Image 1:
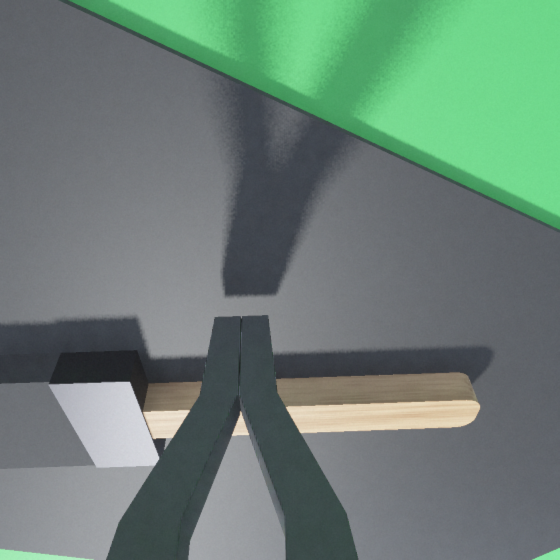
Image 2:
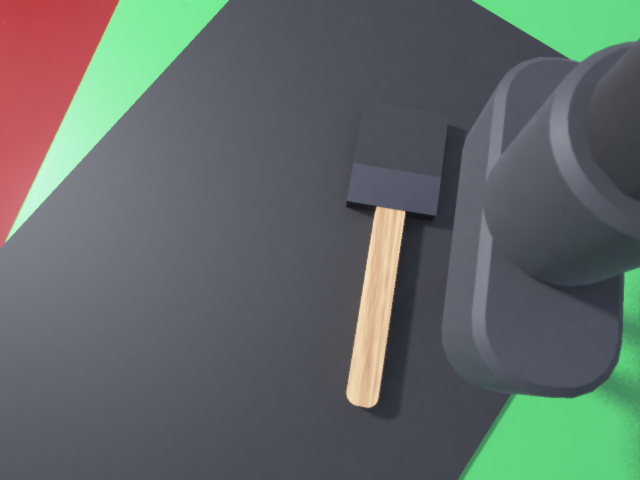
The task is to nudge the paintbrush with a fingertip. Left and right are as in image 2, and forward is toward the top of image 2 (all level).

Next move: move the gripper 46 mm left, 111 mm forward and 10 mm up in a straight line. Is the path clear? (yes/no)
no
